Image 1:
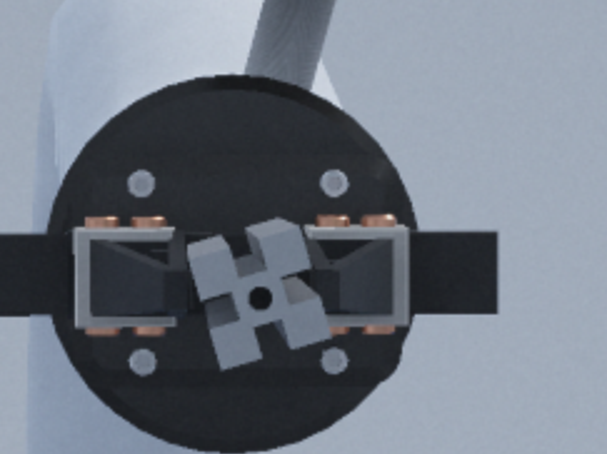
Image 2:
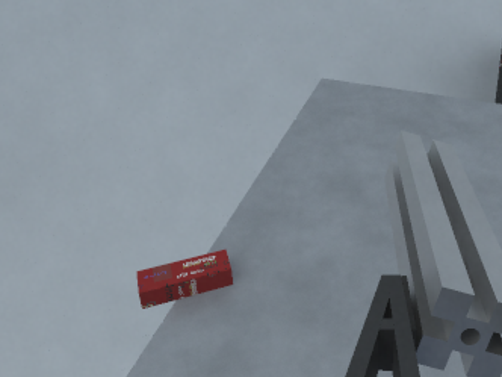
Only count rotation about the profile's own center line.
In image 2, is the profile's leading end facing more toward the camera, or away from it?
Away
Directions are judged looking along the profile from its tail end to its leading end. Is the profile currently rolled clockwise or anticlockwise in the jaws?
Clockwise
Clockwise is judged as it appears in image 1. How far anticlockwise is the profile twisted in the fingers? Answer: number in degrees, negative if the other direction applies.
16
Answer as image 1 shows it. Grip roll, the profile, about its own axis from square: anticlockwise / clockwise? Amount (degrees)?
16° anticlockwise
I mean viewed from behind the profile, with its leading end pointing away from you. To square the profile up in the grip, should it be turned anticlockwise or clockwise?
Anticlockwise
